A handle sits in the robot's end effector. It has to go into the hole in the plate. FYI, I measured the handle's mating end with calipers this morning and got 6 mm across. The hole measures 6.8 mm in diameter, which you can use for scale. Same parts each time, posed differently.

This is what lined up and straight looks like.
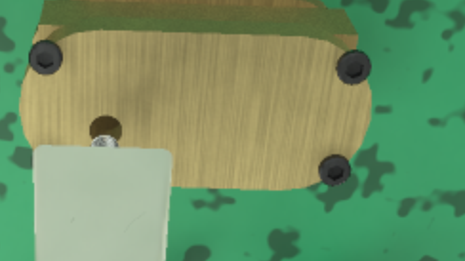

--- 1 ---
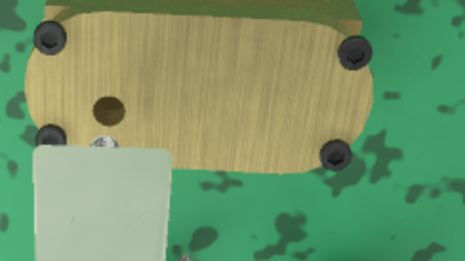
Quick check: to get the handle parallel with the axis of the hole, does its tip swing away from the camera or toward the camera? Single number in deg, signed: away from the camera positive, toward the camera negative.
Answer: -2
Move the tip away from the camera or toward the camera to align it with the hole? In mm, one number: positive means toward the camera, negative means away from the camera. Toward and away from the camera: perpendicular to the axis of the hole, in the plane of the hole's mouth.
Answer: 2
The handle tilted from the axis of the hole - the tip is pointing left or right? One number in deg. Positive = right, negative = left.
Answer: -3
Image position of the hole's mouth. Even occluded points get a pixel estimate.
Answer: (109, 111)
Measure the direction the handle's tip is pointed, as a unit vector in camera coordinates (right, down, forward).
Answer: [0.02, -0.59, 0.81]

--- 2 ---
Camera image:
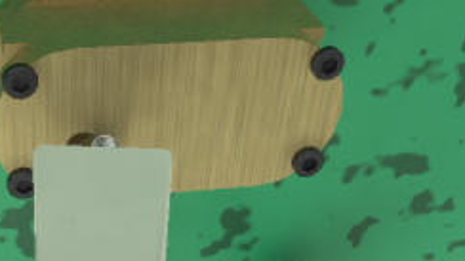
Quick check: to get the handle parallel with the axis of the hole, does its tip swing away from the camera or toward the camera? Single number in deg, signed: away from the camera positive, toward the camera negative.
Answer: -9
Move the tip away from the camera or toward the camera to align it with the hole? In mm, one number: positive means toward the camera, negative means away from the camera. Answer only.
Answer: 1
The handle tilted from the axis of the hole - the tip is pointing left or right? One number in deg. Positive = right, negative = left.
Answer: 10
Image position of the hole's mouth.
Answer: (82, 147)
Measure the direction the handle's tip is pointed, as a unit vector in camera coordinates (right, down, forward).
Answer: [0.02, -0.59, 0.81]

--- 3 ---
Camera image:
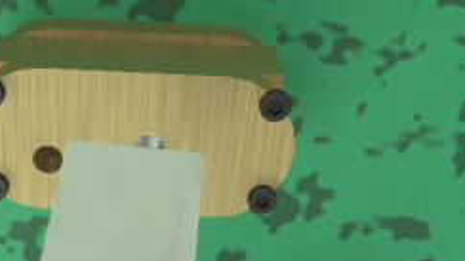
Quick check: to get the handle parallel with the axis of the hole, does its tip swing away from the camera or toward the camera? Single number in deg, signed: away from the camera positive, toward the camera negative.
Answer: 2
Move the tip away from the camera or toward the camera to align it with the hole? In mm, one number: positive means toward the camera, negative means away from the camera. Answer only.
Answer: -15
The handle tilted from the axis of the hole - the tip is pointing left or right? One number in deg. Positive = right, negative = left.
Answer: 7
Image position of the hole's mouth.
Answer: (47, 159)
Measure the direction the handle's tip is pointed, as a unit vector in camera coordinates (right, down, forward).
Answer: [0.17, -0.59, 0.79]

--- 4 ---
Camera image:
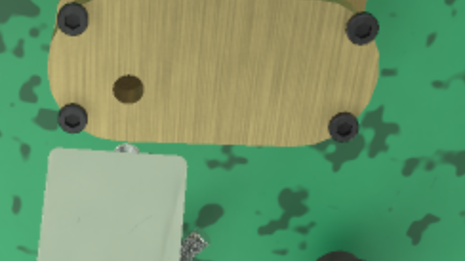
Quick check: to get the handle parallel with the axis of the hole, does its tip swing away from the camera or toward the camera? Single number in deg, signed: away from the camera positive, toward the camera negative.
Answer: -3
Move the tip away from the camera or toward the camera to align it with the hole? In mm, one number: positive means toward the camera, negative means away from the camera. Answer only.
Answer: 3
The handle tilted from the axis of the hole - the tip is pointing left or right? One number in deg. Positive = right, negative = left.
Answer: 4
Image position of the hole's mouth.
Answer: (128, 89)
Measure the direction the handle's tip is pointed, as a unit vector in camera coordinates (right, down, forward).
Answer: [0.10, -0.56, 0.82]

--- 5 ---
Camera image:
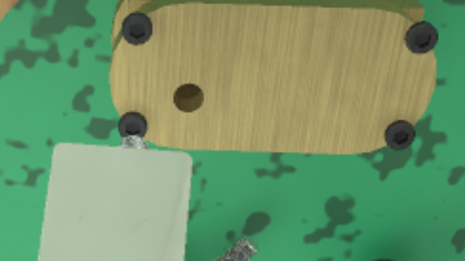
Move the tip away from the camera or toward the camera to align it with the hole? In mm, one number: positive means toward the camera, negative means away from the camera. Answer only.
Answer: -2
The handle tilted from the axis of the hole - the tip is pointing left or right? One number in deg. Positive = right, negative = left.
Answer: 6
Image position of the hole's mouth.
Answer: (188, 98)
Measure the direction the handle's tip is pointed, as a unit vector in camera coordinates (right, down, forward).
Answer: [0.12, -0.58, 0.80]

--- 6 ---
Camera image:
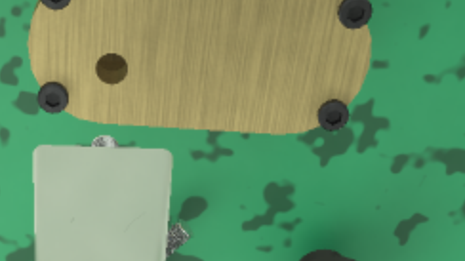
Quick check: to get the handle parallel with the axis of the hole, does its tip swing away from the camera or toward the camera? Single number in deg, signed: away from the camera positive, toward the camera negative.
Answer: 0
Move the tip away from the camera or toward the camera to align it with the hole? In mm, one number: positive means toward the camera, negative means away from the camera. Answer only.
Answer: 9
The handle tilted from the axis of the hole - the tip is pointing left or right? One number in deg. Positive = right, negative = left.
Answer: 0
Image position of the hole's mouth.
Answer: (111, 68)
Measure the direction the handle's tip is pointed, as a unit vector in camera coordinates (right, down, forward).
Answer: [0.02, -0.59, 0.81]

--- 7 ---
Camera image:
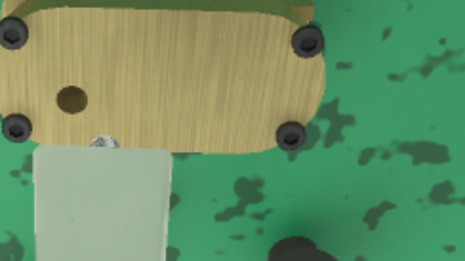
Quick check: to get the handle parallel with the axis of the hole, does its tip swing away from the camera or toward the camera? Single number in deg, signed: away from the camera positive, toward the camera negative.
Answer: -7
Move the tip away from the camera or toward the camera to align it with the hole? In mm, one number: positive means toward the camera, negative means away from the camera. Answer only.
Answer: -2
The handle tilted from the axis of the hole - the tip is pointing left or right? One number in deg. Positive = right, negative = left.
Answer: 1
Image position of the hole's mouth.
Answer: (72, 100)
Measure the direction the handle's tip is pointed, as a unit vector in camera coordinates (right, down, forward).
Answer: [0.02, -0.59, 0.81]
